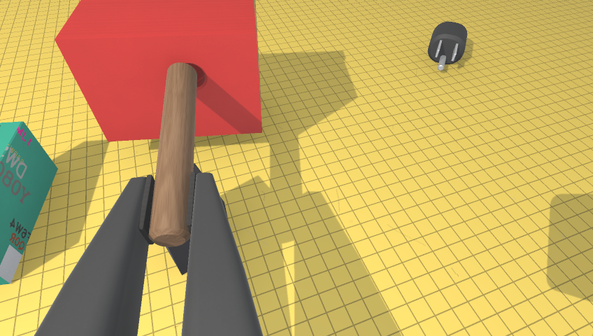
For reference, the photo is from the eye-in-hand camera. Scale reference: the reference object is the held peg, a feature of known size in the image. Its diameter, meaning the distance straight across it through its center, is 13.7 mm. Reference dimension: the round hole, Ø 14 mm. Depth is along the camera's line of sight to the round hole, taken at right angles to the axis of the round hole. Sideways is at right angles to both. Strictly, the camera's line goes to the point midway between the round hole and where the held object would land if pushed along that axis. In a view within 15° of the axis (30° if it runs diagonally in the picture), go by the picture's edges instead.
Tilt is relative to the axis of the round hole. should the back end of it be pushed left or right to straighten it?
left
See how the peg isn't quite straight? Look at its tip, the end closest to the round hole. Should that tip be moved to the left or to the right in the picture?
Right
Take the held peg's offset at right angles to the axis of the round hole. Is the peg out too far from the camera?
No
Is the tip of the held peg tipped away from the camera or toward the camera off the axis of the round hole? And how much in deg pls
6 degrees toward
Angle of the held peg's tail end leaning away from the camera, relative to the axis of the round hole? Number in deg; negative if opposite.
6
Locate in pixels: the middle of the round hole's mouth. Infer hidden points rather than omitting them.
[190, 77]
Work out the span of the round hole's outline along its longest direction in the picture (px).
30
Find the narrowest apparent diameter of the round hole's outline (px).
23
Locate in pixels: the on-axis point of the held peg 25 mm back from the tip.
[179, 109]
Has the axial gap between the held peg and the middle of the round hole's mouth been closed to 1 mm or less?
Yes
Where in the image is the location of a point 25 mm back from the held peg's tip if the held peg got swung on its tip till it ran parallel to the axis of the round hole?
[176, 104]
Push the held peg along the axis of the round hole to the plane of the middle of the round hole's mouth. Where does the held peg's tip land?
[182, 71]
